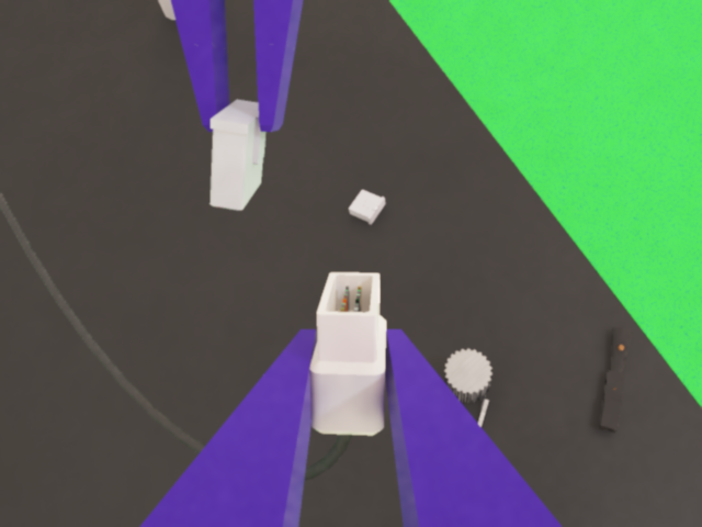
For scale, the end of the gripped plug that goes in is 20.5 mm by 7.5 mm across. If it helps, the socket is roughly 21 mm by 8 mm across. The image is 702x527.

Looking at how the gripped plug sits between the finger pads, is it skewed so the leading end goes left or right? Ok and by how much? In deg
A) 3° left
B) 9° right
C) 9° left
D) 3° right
C
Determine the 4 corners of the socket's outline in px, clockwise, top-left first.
[335, 274], [373, 275], [369, 312], [324, 311]
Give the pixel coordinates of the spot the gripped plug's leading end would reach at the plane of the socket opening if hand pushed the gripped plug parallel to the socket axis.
[240, 245]
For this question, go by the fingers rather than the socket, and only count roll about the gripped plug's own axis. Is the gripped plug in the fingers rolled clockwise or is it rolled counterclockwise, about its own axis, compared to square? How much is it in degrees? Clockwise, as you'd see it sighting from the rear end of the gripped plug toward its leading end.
clockwise, 1°
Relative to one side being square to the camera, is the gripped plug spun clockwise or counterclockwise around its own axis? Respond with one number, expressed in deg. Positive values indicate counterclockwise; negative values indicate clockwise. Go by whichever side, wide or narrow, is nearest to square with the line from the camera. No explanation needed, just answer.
-13
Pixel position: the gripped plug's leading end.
[237, 193]
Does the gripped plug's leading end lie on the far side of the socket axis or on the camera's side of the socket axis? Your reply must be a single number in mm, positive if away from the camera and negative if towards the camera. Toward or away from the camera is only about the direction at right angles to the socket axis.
+37
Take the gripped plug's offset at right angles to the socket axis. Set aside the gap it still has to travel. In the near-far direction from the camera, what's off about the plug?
It's too far from the camera.
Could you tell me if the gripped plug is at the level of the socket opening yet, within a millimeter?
no
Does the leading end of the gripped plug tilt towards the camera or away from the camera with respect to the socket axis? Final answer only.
away
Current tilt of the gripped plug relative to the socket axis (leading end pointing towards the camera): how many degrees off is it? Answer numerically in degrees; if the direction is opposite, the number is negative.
-10
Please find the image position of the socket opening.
[351, 291]
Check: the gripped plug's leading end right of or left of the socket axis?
left
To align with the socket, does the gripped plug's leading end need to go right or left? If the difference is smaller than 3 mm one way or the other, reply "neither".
right
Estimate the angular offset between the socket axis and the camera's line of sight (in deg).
70°
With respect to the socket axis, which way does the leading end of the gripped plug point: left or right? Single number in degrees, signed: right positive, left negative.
-7
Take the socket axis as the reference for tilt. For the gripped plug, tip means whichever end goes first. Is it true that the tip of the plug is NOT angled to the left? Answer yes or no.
no
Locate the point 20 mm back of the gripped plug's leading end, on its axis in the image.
[242, 111]
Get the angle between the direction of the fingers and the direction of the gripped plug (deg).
14°
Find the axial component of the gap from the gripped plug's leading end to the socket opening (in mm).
13 mm
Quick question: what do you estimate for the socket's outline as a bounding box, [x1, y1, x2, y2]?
[324, 274, 373, 312]
